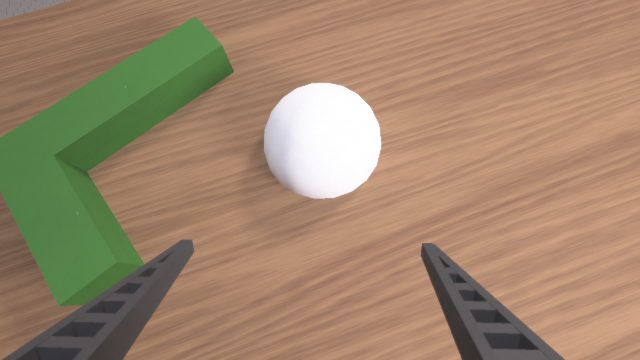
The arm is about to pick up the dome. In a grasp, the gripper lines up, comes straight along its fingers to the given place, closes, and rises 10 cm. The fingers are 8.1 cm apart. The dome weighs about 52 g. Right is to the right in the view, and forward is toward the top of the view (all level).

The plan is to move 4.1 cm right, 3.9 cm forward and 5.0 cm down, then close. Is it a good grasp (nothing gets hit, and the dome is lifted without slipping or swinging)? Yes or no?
No

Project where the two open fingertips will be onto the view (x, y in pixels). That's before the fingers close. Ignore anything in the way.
(315, 185) and (468, 186)

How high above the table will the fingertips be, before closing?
0.9 cm
